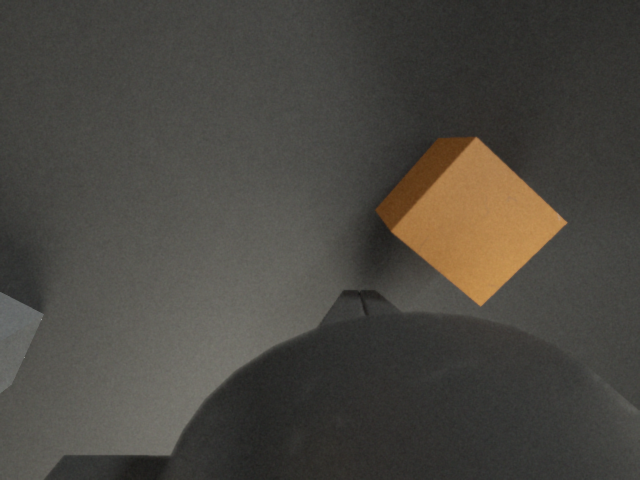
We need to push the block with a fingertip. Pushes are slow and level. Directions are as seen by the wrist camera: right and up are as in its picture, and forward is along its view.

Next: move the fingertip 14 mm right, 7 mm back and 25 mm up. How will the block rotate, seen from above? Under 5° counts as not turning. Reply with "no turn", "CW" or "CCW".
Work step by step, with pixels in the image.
The push goes from [358, 315] to [411, 229].
In the image, it goes mostly up.
The center of mass is at [457, 215].
The push's line passes left of the center of mass.
Pushing up, left of the center of mass, turns it clockwise.
Answer: CW

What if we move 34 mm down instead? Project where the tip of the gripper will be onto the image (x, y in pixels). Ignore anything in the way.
[358, 431]

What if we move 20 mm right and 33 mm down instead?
[428, 428]

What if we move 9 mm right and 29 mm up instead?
[389, 214]

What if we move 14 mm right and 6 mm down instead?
[404, 337]
